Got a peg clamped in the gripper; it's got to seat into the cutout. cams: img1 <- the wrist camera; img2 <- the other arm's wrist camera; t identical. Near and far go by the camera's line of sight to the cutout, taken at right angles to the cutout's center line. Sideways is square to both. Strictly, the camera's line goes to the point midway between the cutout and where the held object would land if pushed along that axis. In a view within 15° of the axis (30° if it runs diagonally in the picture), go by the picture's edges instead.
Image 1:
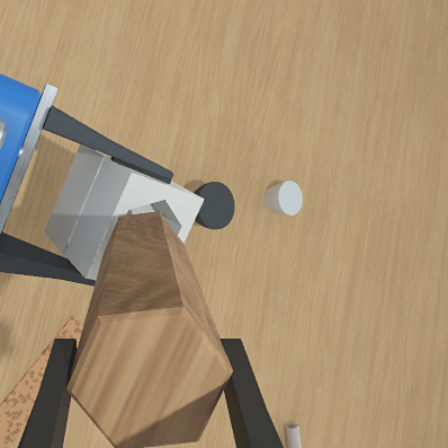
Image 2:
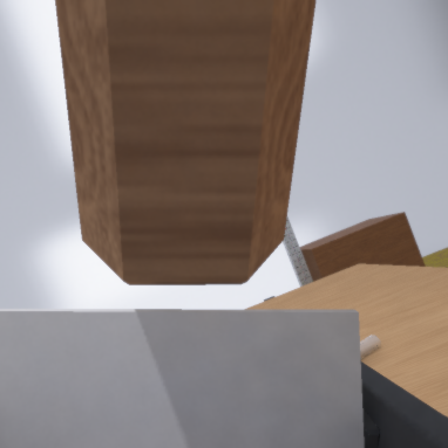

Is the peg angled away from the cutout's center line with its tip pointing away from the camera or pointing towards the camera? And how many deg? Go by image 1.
32.7 degrees away
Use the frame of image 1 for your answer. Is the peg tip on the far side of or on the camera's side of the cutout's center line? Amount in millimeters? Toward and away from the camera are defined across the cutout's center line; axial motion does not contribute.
9.2 mm to the camera's side
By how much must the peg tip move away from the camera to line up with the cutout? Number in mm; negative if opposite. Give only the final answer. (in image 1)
9.2
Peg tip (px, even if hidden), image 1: [143, 246]
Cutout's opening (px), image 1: [147, 237]
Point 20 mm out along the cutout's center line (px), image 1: [170, 254]
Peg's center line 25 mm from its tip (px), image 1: [144, 261]
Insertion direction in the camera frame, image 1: [-0.51, -0.35, 0.78]
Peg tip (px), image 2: [182, 246]
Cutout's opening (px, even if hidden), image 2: [172, 312]
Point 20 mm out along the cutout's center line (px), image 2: [173, 217]
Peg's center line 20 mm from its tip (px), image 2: [184, 132]
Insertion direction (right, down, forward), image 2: [0.00, 1.00, -0.10]
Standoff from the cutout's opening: 11.9 mm
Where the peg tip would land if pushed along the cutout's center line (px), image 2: [182, 311]
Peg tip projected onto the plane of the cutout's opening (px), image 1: [130, 236]
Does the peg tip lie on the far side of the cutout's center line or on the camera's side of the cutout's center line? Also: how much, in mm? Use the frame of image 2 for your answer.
10.3 mm to the camera's side
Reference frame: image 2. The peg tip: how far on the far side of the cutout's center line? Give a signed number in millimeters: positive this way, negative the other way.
-10.3
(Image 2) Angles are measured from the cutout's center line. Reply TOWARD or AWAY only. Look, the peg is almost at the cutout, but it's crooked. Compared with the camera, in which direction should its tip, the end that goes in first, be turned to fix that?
TOWARD
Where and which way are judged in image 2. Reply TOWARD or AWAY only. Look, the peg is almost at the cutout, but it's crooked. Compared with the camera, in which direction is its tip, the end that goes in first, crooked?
AWAY
